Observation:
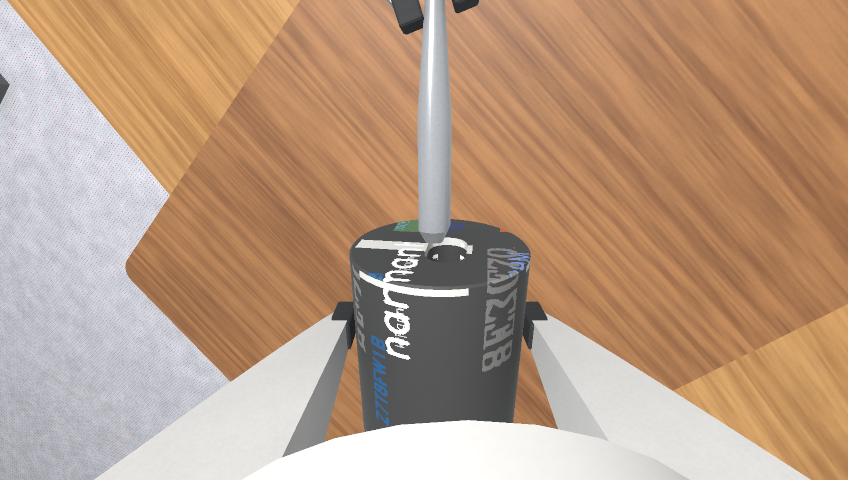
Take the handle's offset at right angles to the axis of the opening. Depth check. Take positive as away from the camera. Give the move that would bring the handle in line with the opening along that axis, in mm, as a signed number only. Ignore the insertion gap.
-6.3

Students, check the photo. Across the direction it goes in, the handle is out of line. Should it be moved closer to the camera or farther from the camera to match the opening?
Closer

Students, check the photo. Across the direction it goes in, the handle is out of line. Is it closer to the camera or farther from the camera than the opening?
Farther

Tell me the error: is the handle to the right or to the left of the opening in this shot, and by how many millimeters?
To the left, 3.6 millimeters

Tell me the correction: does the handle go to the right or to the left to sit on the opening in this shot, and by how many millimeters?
To the right, 3.6 millimeters

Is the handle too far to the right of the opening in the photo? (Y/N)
N

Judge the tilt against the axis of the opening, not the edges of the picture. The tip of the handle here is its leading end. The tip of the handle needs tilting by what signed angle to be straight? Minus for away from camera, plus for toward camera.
-6°
